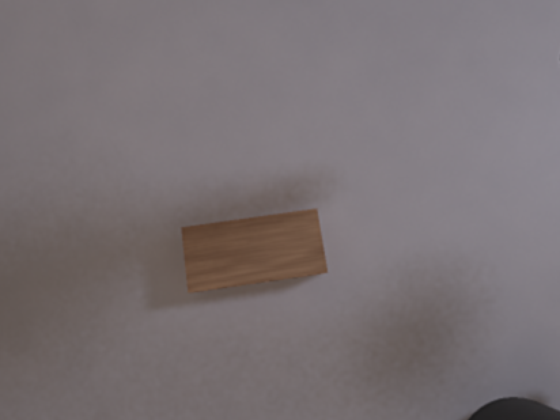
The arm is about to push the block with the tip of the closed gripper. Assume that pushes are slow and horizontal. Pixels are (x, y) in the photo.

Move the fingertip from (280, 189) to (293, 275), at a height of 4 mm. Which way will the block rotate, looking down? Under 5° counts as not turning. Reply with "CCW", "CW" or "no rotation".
CW
